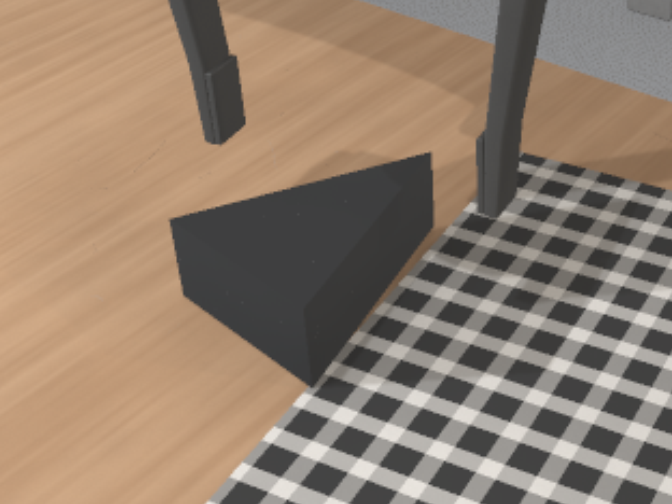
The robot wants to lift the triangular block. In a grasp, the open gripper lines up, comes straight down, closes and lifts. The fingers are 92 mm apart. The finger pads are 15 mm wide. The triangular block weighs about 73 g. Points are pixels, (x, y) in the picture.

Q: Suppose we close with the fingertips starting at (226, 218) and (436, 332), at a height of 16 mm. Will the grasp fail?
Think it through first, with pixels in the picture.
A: Way in: clear.
The fingers overlap it by 15 mm from their tips.
Width at the pads: 48 mm
Once gripped, the pads press on it about 20° from head-on.
Weight: about 73 g
Center of mass: (308, 261), 2 mm horizontally from the middle of where it's gripped
The pads can hold that.
Answer: No.
